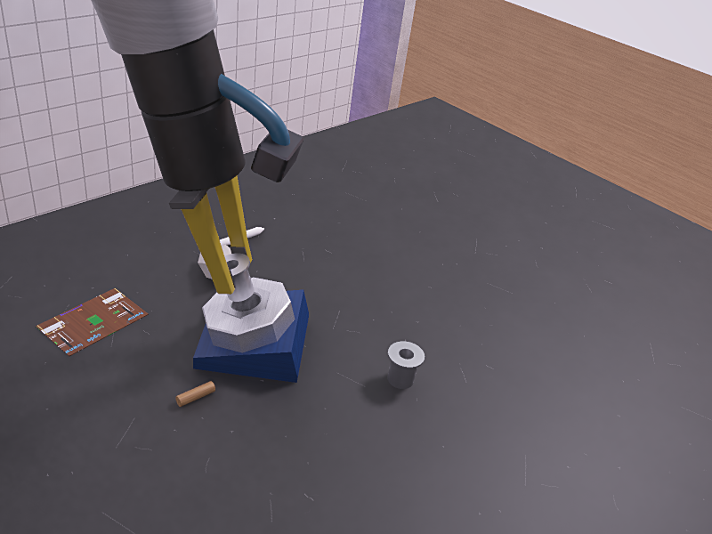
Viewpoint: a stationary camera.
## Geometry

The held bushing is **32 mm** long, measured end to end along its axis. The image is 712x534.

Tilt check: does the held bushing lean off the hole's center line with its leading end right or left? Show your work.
Leading end at (241, 292)
30 mm back along its center line: (231, 266)
If it were straight, that would be at (233, 266)
The difference has a component of 1.8 px left
At about 1.14 px/mm, that's 1.8 / 1.14 = 1.6 mm
Its tail end leans asin(1.6 / 30) = 3° that way, so its leading end points right
Answer: Right
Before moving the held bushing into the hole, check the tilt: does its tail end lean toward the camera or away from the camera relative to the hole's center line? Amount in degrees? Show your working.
Leading end at (241, 292)
30 mm back along its center line: (231, 266)
If it were straight, that would be at (233, 266)
The difference has a component of 0.4 px toward the camera
At about 0.61 px/mm, that's 0.4 / 0.61 = 0.7 mm
Its tail end leans asin(0.7 / 30) = 1° that way, so its leading end points away from the camera
Answer: 1 degree toward
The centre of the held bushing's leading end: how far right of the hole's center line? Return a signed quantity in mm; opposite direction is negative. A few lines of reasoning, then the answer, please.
Leading end at (241, 292), hole at (245, 301)
Gap along the axis ≈ 10.0 mm
Pushed straight in, it lands at (243, 301)
Its miss has a component of 2.2 px left
Scale that way ≈ 1.1 px/mm
Offset = 2.2 / 1.1 = 2.0 mm
Answer: -2.0
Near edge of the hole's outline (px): (248, 309)
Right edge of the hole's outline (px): (259, 297)
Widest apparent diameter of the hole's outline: 29 px
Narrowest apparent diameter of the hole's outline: 17 px
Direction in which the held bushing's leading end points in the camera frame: [0.18, 0.78, 0.60]
